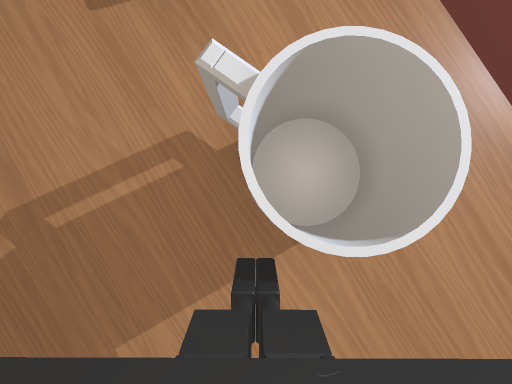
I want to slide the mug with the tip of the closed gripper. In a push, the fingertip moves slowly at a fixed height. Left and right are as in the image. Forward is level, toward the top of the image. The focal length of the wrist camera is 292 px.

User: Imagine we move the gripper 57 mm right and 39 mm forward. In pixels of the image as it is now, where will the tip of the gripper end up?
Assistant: (374, 195)

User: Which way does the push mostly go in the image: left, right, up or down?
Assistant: right

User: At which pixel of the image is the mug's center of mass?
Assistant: (309, 156)

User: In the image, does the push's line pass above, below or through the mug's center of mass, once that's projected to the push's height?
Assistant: Below it

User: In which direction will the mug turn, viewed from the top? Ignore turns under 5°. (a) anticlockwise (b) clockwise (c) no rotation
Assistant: a

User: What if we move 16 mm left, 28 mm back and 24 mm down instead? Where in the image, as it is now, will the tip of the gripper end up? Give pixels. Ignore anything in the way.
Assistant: (226, 318)

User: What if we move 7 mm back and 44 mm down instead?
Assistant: (255, 272)
